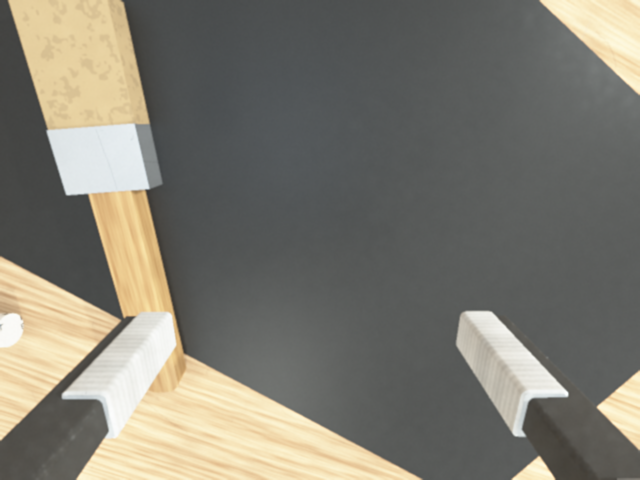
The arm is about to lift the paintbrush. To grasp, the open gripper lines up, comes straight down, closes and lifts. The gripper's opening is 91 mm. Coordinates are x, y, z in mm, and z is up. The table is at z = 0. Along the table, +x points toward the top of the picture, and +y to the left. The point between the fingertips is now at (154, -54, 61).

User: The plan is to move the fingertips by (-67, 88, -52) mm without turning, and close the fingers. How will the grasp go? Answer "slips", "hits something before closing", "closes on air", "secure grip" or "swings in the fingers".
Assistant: secure grip

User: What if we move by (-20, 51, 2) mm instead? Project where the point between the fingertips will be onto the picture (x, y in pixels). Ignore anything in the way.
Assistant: (162, 384)

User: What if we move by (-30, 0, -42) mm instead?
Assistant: (316, 334)
